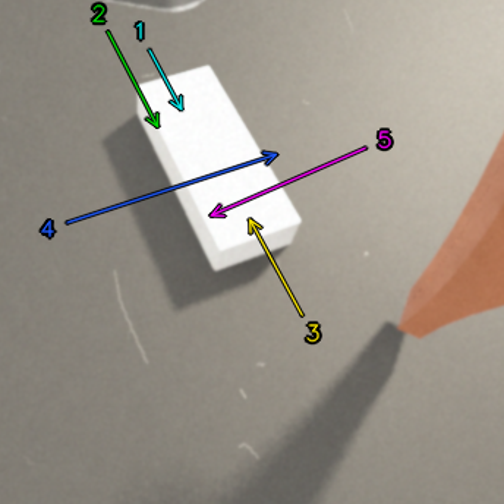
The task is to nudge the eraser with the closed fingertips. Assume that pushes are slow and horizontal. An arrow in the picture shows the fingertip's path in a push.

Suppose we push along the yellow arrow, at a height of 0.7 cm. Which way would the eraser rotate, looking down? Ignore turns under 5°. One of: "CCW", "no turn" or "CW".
no turn
